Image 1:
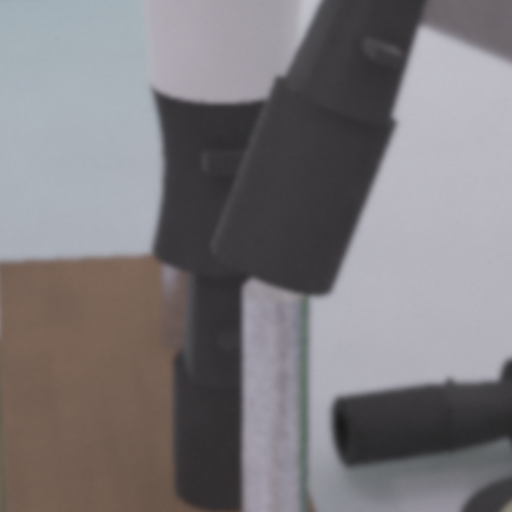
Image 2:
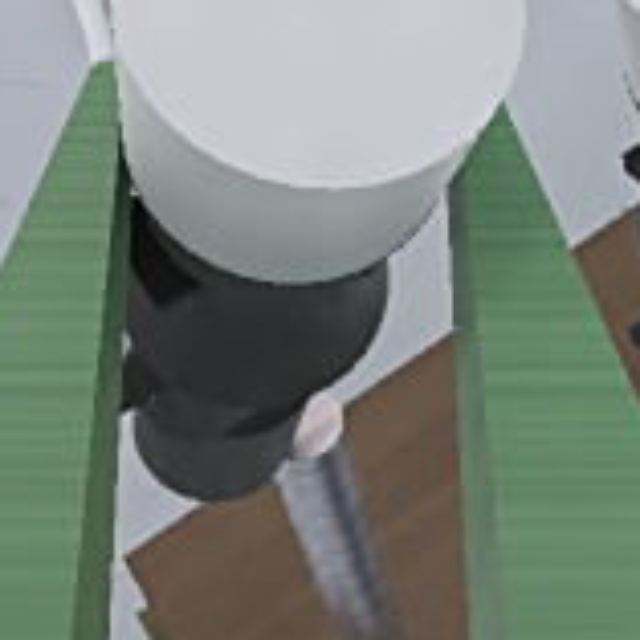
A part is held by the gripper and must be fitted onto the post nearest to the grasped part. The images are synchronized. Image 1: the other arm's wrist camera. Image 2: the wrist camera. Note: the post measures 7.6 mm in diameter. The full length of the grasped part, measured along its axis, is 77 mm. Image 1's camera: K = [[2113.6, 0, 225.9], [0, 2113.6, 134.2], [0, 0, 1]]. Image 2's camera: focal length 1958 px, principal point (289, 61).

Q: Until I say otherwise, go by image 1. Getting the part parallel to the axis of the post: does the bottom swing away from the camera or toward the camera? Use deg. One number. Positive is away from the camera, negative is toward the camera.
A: 9
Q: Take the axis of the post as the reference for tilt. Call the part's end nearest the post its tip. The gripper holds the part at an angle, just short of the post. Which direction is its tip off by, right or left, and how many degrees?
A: Left, 20 degrees
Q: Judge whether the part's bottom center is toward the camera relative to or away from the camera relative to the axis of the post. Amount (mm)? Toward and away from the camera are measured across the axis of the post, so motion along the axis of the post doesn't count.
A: Toward, 7 mm
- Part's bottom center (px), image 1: (271, 270)
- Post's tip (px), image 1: (277, 288)
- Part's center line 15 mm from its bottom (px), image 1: (320, 142)
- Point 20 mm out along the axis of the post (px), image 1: (279, 118)
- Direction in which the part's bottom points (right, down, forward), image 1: [-0.35, 0.92, 0.18]
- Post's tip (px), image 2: (300, 422)
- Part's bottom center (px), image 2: (212, 422)
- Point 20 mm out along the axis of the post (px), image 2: (257, 295)
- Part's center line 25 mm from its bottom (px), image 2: (236, 328)
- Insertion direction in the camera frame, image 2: [0.18, 0.65, 0.74]
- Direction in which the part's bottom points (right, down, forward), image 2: [-0.11, 0.45, 0.89]
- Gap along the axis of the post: 5 mm
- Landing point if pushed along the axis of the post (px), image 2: (224, 452)
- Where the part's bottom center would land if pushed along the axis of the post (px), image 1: (270, 314)
